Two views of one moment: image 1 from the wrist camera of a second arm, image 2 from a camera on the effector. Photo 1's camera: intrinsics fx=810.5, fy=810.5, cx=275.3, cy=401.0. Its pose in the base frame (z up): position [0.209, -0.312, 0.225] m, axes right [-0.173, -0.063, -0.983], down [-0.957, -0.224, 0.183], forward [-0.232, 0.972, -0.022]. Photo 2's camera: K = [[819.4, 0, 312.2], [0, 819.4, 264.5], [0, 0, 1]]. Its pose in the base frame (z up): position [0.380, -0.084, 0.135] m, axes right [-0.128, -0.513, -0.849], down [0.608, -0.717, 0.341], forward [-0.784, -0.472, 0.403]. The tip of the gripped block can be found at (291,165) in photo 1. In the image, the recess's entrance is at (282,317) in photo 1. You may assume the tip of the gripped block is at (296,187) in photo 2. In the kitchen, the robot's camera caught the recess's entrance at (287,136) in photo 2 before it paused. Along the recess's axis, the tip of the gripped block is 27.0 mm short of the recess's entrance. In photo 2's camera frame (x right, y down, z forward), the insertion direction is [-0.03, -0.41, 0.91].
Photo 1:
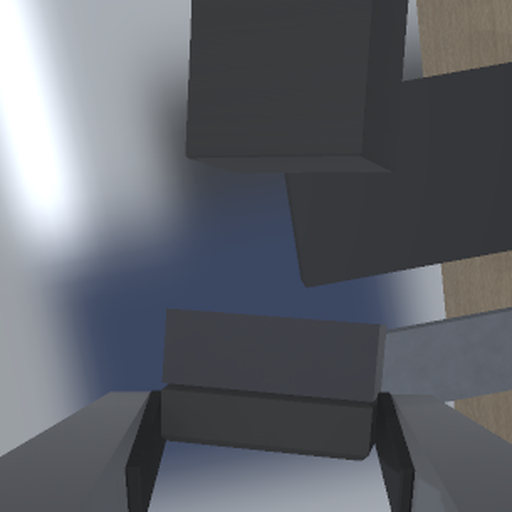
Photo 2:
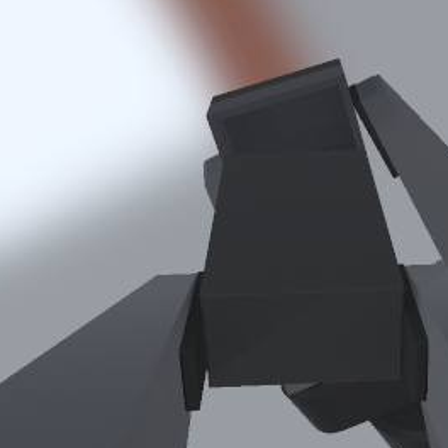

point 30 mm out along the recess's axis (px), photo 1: (294,154)
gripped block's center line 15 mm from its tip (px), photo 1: (296,77)
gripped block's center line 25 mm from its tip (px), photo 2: (298,230)
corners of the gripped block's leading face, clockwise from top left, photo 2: (224,154), (365,148), (365,219), (230,224)
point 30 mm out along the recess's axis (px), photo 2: (288,170)
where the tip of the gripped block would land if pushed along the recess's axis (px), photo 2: (295,154)
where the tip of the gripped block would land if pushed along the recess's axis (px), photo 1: (279,316)
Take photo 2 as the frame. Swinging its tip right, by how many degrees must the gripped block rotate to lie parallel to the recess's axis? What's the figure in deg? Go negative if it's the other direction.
0
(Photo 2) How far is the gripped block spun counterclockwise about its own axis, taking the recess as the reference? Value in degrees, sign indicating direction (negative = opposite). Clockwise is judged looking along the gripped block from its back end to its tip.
-15
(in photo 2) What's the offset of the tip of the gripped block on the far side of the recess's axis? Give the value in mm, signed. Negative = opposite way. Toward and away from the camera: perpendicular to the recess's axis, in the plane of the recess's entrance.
5.1
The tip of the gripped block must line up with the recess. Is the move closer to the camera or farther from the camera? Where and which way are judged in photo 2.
closer
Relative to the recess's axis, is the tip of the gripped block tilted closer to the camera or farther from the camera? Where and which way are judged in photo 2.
closer
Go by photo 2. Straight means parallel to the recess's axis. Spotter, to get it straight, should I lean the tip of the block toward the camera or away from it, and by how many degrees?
Away from the camera, 3°
